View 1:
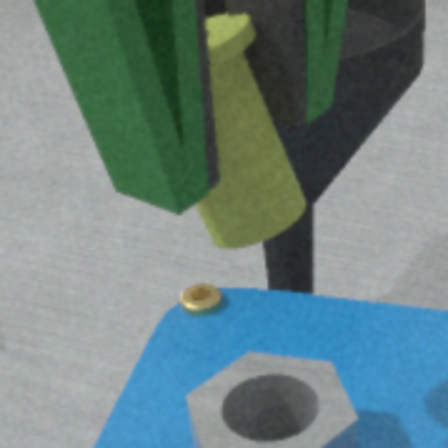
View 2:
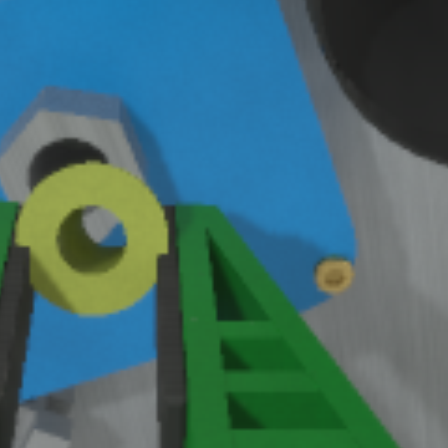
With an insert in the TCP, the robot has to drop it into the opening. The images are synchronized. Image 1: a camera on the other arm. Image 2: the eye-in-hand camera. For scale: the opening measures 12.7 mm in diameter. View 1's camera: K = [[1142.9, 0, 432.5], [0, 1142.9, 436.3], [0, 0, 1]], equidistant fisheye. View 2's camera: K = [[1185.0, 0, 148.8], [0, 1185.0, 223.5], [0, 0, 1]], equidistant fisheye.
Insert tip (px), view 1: [258, 220]
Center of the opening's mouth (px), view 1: [270, 406]
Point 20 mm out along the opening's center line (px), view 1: [258, 282]
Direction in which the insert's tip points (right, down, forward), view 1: [0.30, 0.75, 0.59]
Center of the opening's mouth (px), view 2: [70, 178]
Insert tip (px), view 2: [112, 217]
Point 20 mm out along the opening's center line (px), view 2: [62, 239]
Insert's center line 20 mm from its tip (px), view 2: [95, 236]
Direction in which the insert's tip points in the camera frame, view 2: [0.06, -0.11, 0.99]
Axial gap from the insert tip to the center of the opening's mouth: 23.3 mm
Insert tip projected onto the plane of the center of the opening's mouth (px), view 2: [115, 148]
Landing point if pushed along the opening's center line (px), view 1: [271, 364]
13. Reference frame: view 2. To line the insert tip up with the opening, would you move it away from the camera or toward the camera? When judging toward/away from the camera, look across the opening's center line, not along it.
Away
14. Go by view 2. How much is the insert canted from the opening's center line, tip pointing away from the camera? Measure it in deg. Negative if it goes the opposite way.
19
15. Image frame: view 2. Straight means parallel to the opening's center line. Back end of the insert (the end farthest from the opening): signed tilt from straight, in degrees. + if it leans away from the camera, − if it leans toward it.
-19°
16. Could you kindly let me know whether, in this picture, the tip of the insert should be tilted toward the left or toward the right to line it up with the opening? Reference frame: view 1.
The tip should be tilted toward the left.
